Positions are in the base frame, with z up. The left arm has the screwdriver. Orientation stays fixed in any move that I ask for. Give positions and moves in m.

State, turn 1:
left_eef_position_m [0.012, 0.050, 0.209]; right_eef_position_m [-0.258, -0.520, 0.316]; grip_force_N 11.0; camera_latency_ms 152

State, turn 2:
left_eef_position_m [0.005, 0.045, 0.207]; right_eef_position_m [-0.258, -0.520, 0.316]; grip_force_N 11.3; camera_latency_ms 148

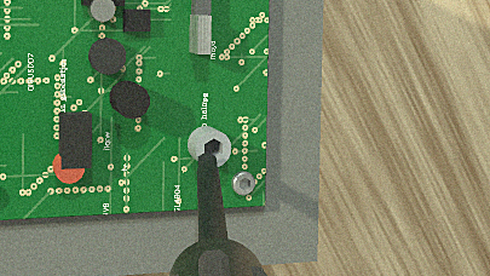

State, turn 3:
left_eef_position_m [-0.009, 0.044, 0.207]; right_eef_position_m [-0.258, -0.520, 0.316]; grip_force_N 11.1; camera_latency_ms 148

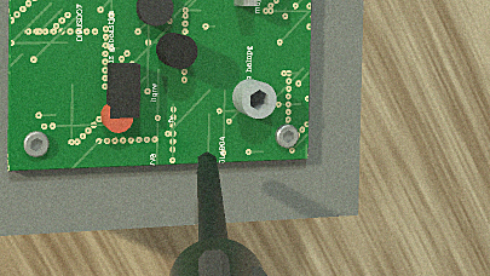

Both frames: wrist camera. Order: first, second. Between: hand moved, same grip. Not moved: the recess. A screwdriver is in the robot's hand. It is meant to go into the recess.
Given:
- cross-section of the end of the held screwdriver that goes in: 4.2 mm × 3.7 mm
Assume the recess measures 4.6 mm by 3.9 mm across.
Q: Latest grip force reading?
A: 11.1 N

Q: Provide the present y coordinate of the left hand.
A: 0.044 m

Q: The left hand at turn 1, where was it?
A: [0.012, 0.050, 0.209]
